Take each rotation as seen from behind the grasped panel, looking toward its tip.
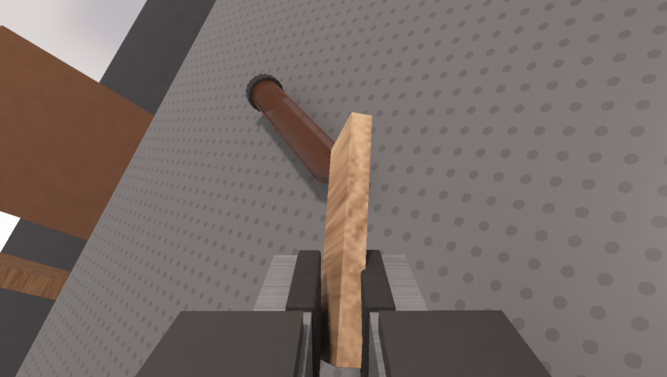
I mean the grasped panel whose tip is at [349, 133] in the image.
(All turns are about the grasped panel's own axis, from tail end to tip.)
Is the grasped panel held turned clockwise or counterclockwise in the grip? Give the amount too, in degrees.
13° clockwise
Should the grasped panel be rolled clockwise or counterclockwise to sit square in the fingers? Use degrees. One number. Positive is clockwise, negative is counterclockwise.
-13
